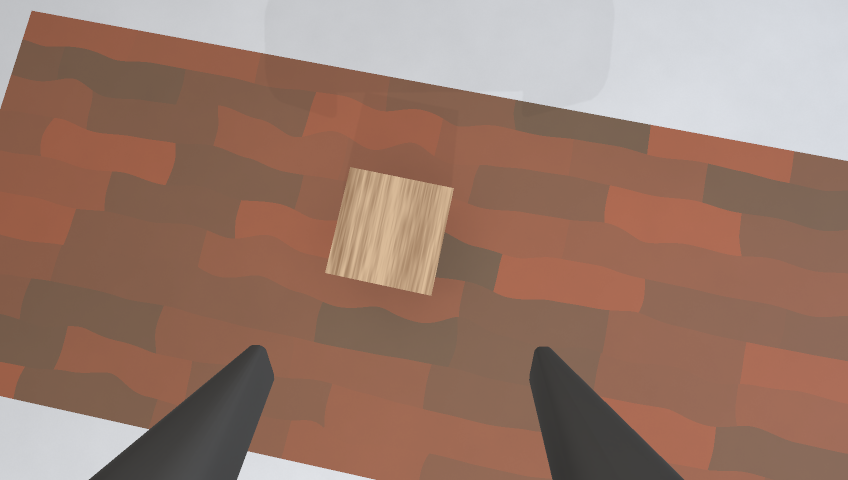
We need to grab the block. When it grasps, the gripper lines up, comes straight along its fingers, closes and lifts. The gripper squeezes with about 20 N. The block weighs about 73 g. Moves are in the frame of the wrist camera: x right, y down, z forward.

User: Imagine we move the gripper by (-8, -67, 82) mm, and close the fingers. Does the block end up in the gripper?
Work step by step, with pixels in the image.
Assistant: Open fingertips: (312, 187) and (474, 186)
Their height above the table: 33 mm
Way in: clear.
The fingers overlap it by 23 mm from their tips.
Width at the pads: 55 mm
Once gripped, the pads press on it about 5° from head-on.
Weight: about 73 g
Center of mass: (394, 235)
The pads can hold that.
Answer: Yes.

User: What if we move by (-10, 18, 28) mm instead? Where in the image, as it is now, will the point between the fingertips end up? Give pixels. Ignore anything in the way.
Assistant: (377, 387)

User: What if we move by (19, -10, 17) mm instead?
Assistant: (455, 320)
